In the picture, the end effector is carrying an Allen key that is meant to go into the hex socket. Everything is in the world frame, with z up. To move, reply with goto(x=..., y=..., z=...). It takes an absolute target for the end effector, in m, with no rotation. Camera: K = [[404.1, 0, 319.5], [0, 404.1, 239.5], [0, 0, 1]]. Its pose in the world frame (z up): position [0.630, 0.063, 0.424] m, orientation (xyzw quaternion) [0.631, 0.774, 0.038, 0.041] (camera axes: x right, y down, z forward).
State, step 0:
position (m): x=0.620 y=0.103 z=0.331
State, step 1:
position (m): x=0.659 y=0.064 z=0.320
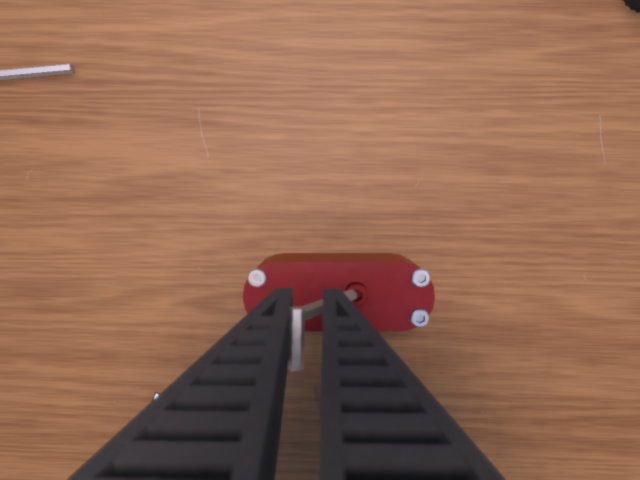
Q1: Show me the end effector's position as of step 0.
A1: x=0.620 y=0.103 z=0.331
